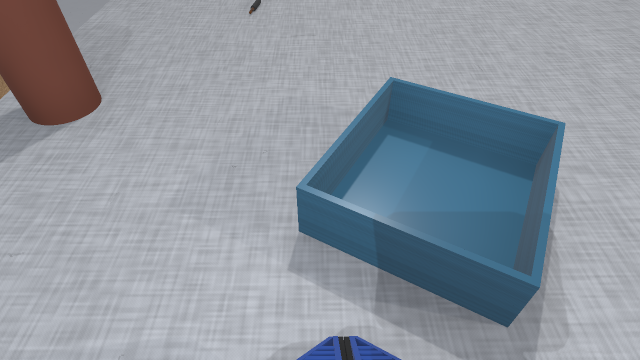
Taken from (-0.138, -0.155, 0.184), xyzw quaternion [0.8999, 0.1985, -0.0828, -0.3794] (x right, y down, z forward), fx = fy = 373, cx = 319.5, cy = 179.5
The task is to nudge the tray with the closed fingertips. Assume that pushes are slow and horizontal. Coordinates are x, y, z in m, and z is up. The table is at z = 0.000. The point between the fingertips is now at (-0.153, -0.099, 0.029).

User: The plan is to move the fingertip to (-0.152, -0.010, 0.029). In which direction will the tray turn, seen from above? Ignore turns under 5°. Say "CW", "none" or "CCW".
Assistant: none

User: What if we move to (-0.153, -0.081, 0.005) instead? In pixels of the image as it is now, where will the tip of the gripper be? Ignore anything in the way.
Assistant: (355, 340)

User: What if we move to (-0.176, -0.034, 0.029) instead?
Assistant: (350, 223)
